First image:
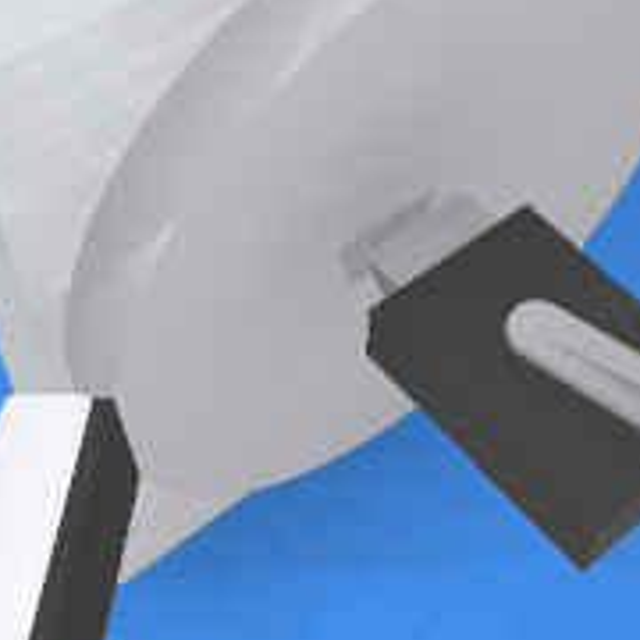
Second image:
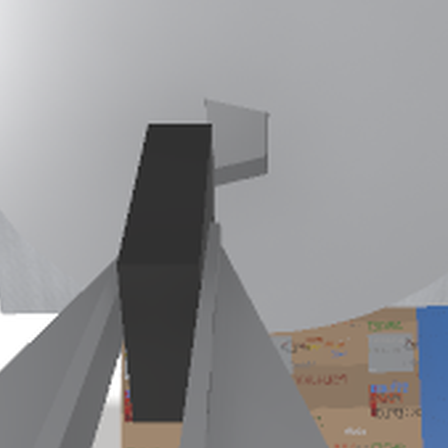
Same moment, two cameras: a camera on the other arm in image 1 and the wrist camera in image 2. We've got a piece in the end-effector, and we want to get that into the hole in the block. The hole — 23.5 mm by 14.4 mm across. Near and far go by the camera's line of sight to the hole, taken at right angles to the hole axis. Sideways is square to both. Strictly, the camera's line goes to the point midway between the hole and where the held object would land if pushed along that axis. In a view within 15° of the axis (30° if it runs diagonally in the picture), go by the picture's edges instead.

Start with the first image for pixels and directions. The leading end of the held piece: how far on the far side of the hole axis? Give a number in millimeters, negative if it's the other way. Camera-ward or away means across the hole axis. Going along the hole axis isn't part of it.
-12
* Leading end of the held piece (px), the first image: (412,244)
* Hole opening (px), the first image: (386,241)
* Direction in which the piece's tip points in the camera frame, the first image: [-0.68, -0.63, 0.38]
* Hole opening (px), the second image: (237,144)
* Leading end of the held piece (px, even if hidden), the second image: (185,176)
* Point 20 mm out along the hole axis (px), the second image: (239,186)
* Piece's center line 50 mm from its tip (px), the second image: (169,311)
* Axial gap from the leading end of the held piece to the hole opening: 10 mm
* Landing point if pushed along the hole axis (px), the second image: (187,156)
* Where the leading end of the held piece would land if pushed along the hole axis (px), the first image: (376,209)
